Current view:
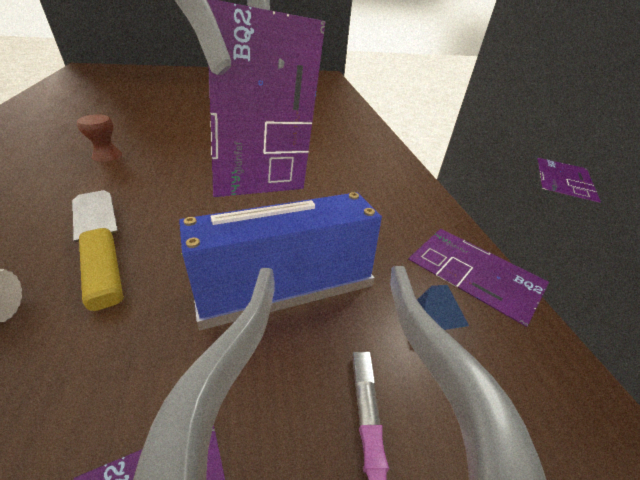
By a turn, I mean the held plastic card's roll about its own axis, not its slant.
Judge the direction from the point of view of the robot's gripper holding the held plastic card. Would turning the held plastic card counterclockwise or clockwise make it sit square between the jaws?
Counterclockwise
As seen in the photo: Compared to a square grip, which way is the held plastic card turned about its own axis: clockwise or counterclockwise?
Clockwise
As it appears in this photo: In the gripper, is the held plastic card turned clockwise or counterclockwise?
Clockwise
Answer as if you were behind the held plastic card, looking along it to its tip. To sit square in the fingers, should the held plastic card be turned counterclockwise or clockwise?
Counterclockwise
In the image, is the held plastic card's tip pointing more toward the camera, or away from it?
Away
